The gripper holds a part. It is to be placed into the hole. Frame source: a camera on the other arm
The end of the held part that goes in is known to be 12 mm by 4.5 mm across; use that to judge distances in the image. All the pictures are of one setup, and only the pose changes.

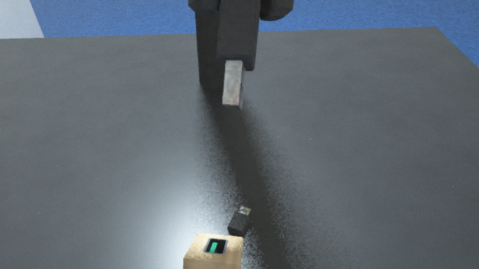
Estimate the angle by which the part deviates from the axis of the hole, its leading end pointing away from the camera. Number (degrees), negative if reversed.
-1
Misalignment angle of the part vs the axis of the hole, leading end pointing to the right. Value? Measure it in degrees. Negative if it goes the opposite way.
-2
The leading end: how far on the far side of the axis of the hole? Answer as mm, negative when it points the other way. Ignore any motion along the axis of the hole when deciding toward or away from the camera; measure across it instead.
1.7
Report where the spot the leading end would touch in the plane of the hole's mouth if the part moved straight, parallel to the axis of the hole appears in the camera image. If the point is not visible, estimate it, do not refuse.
(223, 244)
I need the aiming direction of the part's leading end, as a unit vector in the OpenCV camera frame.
[-0.08, 0.99, 0.12]
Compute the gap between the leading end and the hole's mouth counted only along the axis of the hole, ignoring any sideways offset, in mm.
41.1 mm

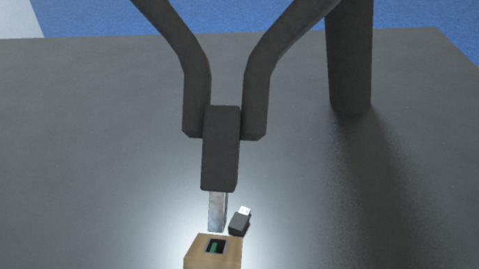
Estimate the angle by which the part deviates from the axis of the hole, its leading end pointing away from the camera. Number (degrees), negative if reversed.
0
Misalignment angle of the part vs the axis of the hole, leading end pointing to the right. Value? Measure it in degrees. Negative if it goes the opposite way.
0
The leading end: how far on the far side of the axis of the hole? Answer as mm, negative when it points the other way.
0.0
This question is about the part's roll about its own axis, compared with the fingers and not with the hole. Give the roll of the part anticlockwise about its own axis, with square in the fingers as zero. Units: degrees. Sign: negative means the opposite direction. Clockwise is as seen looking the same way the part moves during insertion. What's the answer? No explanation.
0
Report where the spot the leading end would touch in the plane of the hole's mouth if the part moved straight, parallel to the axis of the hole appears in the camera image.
(216, 245)
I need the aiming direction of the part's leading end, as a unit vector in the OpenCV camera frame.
[-0.05, 0.99, 0.13]
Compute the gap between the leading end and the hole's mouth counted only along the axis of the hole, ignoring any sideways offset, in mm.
5.9 mm

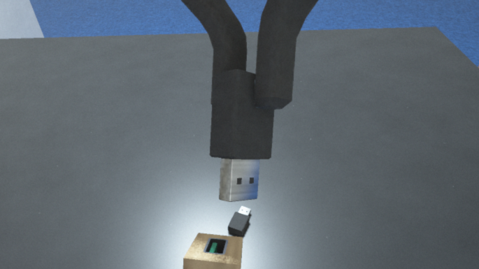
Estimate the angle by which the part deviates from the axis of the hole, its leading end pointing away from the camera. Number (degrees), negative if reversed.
-2
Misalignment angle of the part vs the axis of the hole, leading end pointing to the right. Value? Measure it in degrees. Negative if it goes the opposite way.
0
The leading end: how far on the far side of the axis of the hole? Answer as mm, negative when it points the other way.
-0.6
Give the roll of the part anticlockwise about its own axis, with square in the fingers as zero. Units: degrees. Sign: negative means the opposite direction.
0
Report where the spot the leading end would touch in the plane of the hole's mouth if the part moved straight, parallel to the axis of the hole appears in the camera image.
(235, 248)
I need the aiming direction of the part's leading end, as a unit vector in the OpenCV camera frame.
[-0.04, 0.99, 0.09]
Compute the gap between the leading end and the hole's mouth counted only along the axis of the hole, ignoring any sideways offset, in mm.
14.8 mm

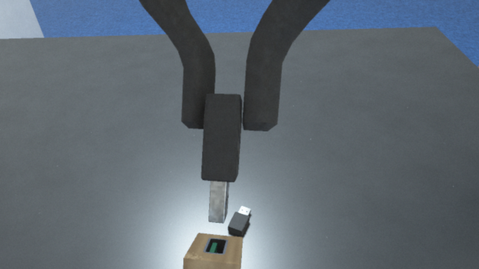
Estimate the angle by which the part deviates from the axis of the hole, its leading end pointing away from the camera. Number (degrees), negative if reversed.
0
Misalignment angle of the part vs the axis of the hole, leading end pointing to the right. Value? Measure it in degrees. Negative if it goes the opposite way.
0
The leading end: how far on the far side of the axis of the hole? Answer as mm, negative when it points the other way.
-0.2
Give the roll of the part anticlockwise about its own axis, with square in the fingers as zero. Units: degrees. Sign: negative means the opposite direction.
28
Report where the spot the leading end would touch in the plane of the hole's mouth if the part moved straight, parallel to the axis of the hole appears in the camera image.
(216, 246)
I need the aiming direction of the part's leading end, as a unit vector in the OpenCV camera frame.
[-0.05, 0.99, 0.13]
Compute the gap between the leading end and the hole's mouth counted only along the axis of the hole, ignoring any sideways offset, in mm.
8.7 mm

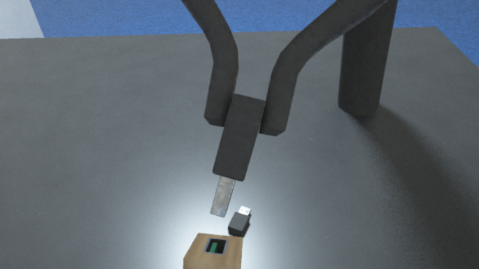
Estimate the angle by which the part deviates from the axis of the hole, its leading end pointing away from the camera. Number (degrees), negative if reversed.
0
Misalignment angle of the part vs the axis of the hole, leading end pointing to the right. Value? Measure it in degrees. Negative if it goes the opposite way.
-12
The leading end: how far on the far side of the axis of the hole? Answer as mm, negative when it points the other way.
4.7
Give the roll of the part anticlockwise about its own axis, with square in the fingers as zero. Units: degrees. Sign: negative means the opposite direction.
0
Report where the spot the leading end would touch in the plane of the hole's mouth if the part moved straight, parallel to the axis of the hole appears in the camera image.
(217, 240)
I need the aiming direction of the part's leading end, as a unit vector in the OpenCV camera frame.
[-0.25, 0.96, 0.15]
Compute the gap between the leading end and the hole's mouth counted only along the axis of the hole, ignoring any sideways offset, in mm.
9.4 mm
